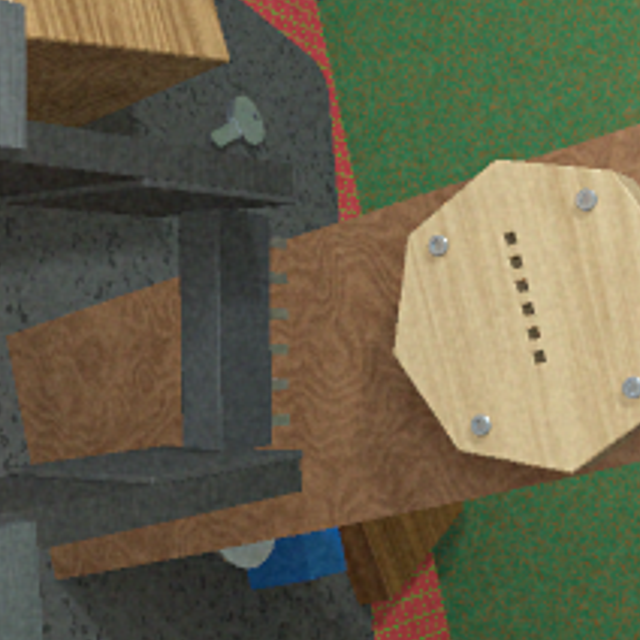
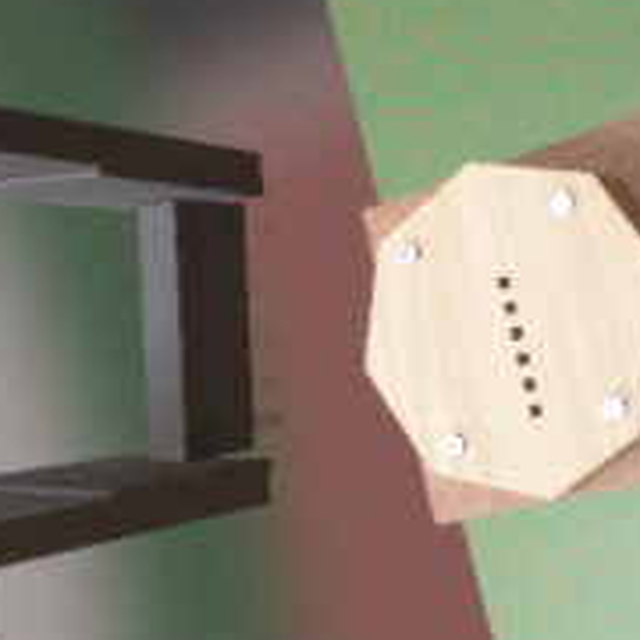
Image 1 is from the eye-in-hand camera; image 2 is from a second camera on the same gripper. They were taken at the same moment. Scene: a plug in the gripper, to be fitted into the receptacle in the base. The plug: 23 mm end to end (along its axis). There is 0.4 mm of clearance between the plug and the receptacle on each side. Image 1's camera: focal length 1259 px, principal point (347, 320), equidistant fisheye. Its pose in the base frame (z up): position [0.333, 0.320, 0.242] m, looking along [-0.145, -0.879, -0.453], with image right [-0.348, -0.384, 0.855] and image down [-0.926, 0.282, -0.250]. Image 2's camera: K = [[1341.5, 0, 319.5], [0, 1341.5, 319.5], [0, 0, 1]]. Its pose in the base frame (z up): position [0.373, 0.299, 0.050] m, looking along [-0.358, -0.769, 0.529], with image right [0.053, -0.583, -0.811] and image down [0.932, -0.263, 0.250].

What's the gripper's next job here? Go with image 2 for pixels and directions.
Swing the plug's tail end 2° toward the camera, pivoting on its leading end. Twist it 13° counterclockwise, as seen from its tail end. Move the plug 6.0 mm down in the image and 4.9 mm away from the camera. Then slide it straight in.
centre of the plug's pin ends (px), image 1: (283, 331)
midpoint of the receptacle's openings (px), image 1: (524, 298)
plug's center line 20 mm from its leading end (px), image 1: (209, 329)
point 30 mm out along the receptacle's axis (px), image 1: (469, 295)
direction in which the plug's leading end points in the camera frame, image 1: [0.44, 0.02, 0.90]
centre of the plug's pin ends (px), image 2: (273, 323)
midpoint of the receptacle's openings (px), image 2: (519, 345)
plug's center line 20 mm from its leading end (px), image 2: (175, 331)
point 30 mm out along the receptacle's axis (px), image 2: (447, 352)
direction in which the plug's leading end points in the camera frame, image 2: [0.57, -0.04, 0.82]
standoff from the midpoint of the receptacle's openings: 89.3 mm
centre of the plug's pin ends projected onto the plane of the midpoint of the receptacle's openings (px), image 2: (541, 312)
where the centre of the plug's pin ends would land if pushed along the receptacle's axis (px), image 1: (503, 328)
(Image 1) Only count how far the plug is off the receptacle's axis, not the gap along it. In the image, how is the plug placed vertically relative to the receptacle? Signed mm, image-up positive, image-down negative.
-6.4 mm
